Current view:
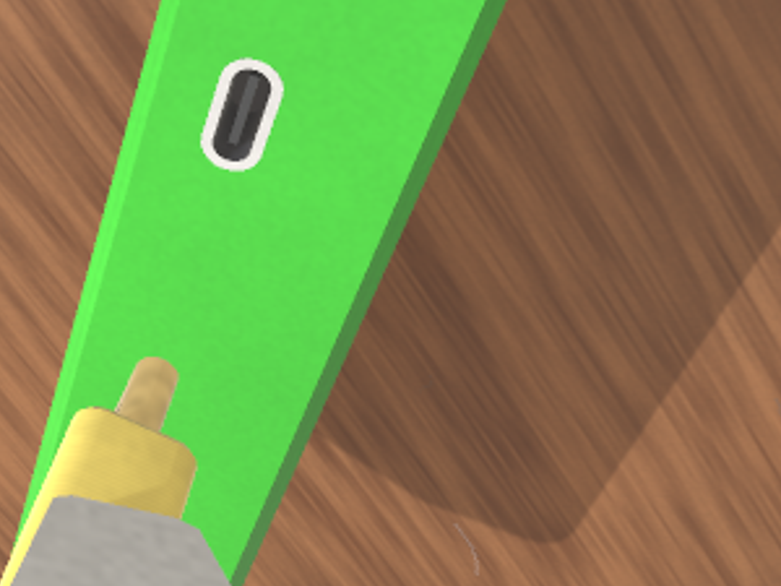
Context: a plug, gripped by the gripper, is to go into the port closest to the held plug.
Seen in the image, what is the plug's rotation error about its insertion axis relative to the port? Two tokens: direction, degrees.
clockwise 5

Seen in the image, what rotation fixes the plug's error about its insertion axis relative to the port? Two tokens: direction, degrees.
anticlockwise 5
